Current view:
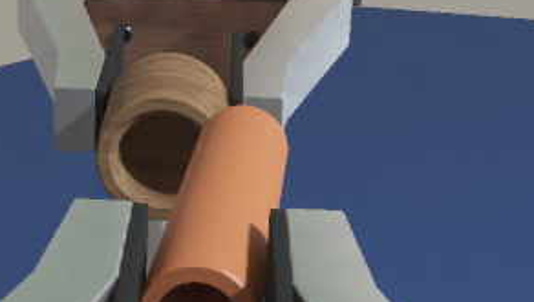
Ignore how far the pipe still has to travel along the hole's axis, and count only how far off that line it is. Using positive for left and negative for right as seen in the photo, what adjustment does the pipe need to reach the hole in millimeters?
+12.7 mm
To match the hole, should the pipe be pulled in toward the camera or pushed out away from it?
Pushed out
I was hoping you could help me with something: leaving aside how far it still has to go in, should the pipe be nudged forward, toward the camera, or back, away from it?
back
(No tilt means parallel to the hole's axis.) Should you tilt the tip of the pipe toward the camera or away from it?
toward
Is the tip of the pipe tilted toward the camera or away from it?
away
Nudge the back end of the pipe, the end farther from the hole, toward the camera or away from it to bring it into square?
Away from it
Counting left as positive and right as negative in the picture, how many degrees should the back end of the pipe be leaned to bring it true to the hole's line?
-5°
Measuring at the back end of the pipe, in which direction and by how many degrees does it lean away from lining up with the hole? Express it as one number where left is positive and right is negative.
+5°
